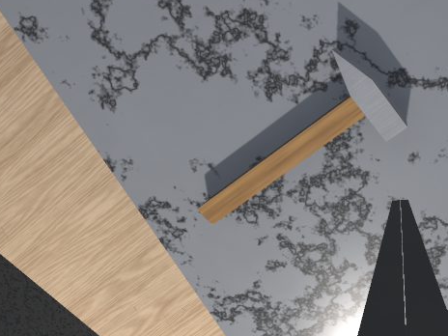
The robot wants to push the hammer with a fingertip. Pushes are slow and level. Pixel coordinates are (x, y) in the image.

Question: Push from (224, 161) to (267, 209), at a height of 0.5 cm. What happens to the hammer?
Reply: It slides, and turns counterclockwise by about 20° (seen from above).
